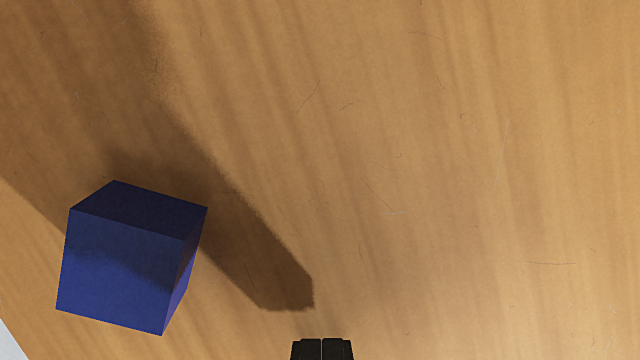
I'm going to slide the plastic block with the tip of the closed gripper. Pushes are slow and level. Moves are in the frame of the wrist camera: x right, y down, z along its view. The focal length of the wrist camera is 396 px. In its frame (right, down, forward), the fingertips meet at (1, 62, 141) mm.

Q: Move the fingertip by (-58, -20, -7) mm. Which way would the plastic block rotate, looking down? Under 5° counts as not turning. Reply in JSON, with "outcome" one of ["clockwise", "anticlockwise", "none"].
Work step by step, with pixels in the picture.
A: The push goes from (321, 353) to (149, 302).
In the picture, it goes mostly left.
The center of mass is at (136, 254). Projected to the push's height, it's at (139, 251).
The push's line passes below the center of mass.
Pushing left, below the center of mass, turns it clockwise.
Answer: {"outcome": "clockwise"}

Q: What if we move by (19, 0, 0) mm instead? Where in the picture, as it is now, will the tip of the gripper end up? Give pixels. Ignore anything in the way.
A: (376, 353)

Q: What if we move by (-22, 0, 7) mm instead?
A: (263, 345)

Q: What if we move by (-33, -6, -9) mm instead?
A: (223, 347)
